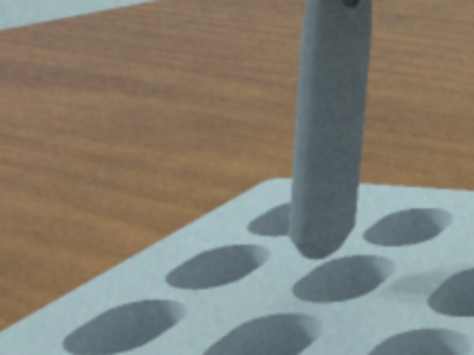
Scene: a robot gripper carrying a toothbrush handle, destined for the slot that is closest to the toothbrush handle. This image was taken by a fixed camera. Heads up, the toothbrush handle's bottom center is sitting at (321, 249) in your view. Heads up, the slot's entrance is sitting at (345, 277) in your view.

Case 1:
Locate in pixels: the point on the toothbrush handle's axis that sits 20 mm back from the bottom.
(328, 144)
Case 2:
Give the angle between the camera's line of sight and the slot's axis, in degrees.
68
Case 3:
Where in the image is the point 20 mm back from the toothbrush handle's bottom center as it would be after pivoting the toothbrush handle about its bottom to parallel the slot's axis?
(310, 141)
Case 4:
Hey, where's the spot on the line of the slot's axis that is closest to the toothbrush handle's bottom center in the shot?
(341, 240)
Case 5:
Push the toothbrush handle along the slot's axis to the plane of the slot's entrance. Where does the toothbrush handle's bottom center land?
(324, 287)
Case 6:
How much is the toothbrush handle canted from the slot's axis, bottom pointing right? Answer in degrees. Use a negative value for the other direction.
-9
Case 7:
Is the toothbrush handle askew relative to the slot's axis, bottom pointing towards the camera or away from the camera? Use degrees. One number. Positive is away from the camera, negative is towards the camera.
+6
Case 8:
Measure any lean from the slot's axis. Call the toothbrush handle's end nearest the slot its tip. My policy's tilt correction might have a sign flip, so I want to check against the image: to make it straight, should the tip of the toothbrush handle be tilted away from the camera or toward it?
The tip should be tilted toward the camera.
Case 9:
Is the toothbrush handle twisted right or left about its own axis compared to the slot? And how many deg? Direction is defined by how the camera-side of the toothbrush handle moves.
2° left
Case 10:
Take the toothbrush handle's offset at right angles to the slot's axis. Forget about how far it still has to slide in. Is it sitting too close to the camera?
Yes
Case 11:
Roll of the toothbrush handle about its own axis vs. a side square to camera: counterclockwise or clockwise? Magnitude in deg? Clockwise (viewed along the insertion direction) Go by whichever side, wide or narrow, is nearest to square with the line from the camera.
30° clockwise
